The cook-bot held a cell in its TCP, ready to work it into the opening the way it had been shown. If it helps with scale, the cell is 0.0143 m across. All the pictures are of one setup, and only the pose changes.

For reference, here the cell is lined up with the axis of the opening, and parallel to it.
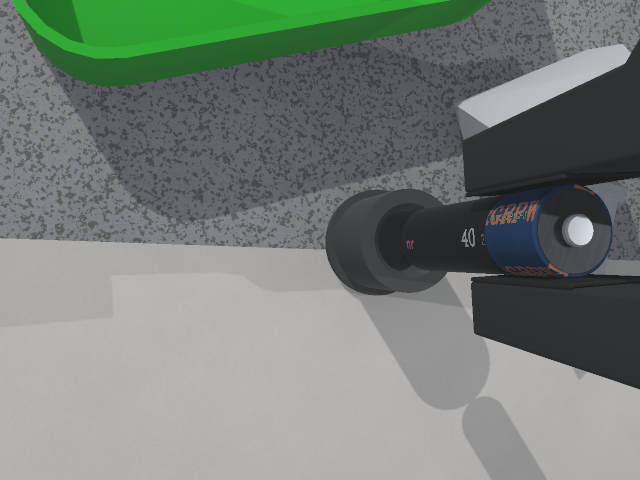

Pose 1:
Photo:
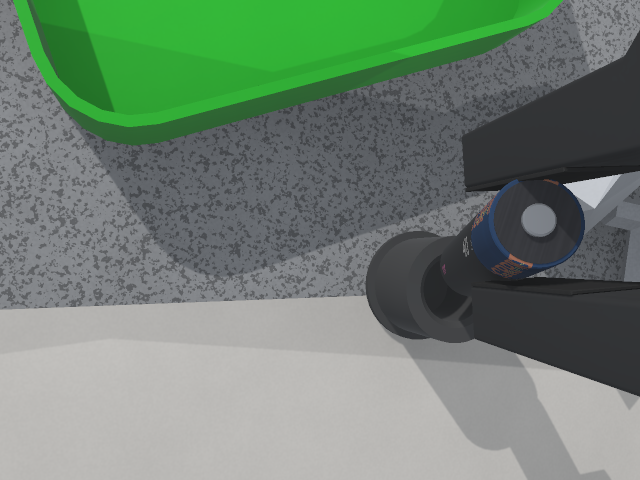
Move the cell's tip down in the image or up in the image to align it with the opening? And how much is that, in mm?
5.8 mm down
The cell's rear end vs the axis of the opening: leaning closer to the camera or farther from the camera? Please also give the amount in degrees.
18° closer
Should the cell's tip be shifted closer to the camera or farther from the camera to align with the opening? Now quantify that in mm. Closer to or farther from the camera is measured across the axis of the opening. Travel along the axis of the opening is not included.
0.2 mm closer

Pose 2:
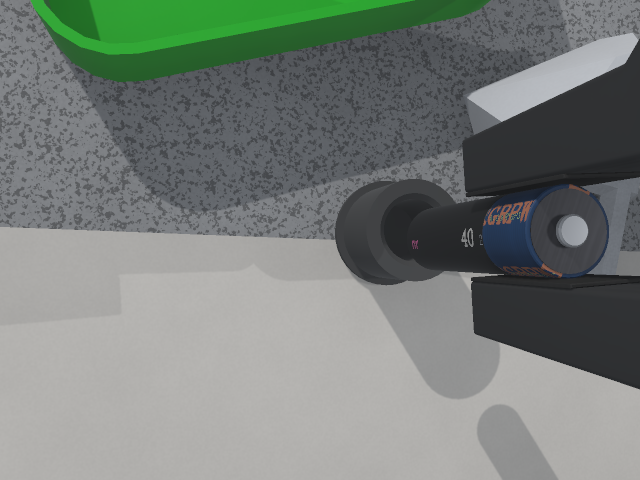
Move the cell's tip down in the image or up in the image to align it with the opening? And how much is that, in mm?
2.6 mm up
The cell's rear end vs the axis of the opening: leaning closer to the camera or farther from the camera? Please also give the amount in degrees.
0°
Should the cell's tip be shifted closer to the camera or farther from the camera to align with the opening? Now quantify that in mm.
0.3 mm farther
